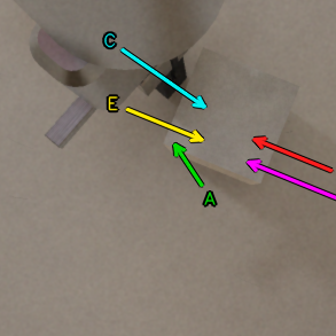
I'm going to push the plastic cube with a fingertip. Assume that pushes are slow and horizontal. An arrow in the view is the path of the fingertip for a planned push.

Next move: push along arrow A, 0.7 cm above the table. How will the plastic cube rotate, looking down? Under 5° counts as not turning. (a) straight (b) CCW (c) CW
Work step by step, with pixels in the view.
The push goes from [201, 185] to [175, 144].
In the view, it goes mostly up.
The center of mass is at [229, 122]. Projected to the push's height, it's at [227, 127].
The push's line passes left of the center of mass.
Pushing up, left of the center of mass, turns it clockwise.
Answer: c
